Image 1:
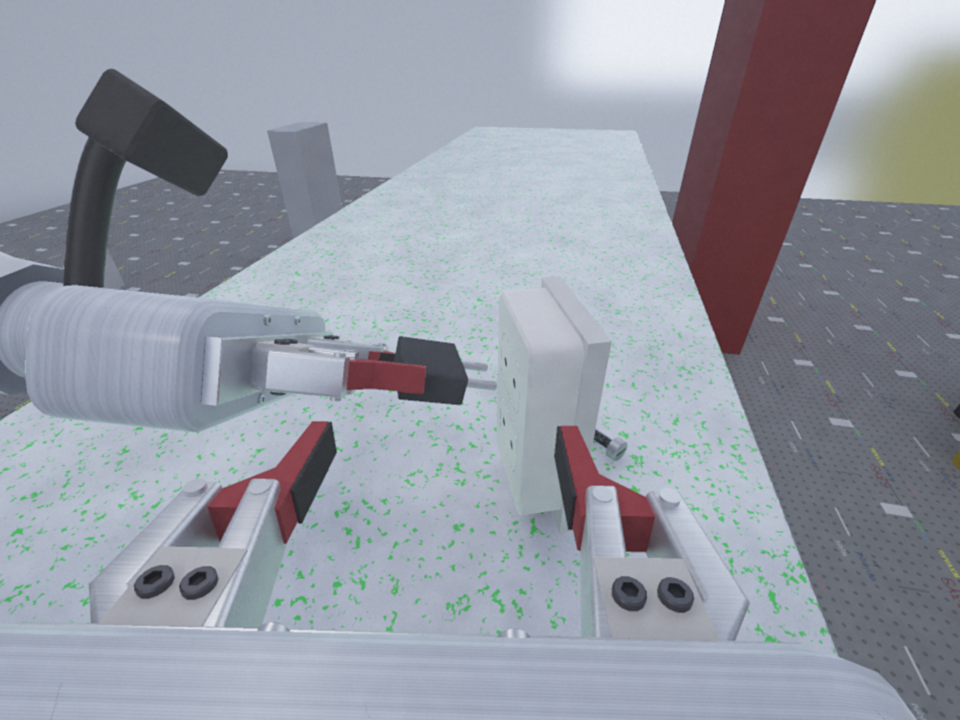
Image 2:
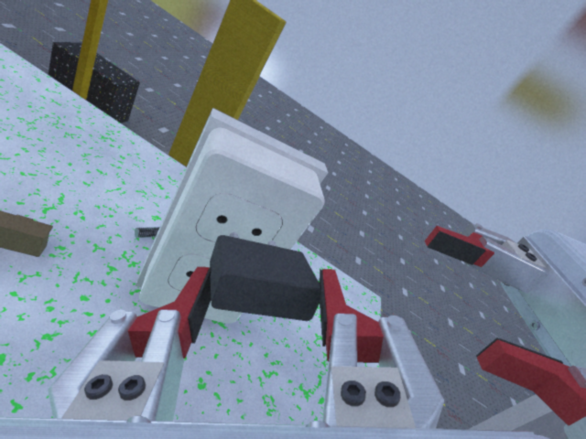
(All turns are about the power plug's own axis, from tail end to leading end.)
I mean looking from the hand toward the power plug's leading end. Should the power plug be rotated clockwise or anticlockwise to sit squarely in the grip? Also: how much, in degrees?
20 degrees anticlockwise

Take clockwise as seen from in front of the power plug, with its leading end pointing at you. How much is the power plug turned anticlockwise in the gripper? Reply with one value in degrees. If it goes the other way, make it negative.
20

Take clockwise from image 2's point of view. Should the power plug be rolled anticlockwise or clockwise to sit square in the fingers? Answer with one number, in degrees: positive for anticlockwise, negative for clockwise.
20
